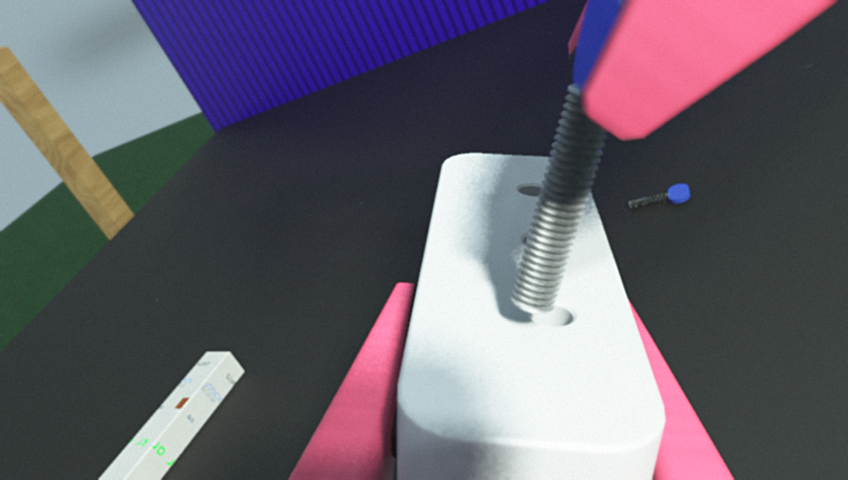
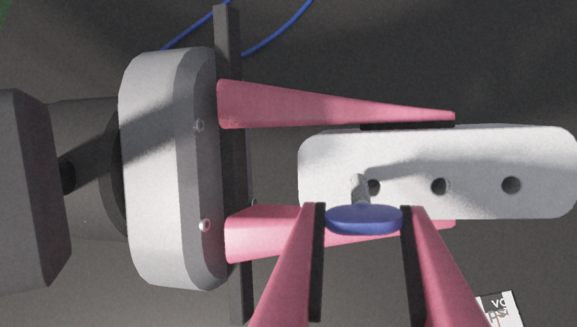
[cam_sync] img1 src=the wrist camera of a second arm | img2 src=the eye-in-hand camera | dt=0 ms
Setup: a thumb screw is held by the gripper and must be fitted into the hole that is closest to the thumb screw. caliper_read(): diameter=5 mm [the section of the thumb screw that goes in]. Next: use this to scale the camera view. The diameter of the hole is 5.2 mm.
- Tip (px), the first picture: (532, 302)
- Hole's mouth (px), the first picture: (551, 312)
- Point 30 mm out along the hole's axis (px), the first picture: (583, 52)
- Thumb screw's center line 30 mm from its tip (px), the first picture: (613, 23)
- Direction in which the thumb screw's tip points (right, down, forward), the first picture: [-0.18, 0.89, 0.43]
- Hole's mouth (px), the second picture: (372, 188)
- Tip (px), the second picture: (358, 180)
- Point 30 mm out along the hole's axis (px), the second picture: (377, 208)
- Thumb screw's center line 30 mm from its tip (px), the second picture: (363, 220)
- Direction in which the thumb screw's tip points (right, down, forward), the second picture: [0.11, -0.26, 0.96]
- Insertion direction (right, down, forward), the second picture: [0.14, -0.10, 0.98]
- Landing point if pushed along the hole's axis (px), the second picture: (358, 179)
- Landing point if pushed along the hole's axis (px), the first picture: (529, 330)
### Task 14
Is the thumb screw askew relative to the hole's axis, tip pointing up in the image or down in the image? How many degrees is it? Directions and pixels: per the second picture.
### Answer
Up, 9°
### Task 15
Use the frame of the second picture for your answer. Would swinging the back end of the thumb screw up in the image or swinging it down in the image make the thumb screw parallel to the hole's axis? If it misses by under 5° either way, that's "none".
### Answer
Up
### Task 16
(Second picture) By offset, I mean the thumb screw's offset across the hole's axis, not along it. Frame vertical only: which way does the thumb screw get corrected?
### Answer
Toward the bottom
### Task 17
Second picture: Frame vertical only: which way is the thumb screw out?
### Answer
Toward the top
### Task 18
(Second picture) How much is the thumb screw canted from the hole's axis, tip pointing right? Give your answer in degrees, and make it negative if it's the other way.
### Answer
-2
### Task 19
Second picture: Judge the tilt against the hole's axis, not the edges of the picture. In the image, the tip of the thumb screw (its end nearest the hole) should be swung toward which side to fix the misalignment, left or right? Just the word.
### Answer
right
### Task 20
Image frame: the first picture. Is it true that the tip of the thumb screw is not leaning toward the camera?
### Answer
No
